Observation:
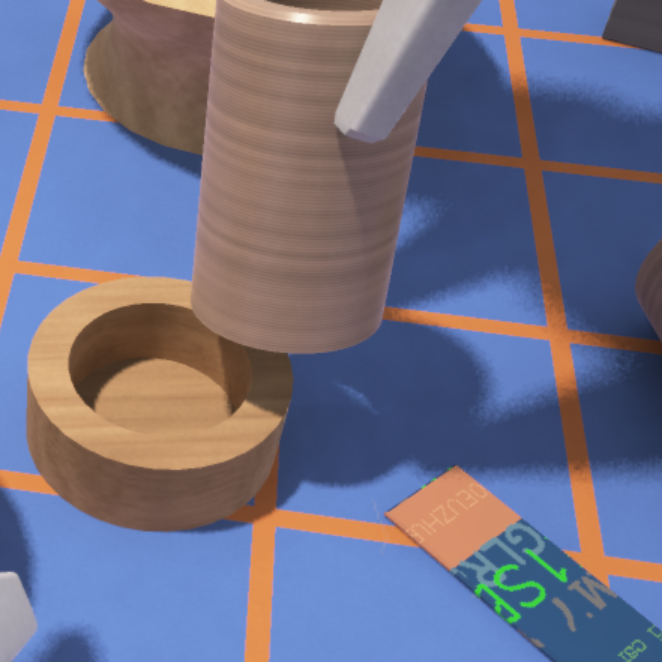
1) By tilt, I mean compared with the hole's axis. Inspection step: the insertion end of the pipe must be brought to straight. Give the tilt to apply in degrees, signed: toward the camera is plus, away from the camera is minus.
-14.5°
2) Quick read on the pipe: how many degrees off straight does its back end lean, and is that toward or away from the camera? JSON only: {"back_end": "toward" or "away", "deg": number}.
{"back_end": "away", "deg": 14.5}
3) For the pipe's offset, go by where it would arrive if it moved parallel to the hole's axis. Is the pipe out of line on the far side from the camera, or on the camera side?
On the far side from the camera, 6.5 mm.
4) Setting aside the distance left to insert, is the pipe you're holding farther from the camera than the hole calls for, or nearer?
Farther
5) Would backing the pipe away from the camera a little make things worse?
Yes
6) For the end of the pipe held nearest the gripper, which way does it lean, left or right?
left
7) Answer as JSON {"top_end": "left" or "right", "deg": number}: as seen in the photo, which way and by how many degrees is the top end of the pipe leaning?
{"top_end": "left", "deg": 4.5}
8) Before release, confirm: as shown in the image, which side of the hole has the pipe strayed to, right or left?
Right
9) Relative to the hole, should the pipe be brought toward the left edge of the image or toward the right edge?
It should be brought toward the left edge.
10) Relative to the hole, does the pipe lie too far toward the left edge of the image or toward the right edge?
It lies too far toward the right edge.
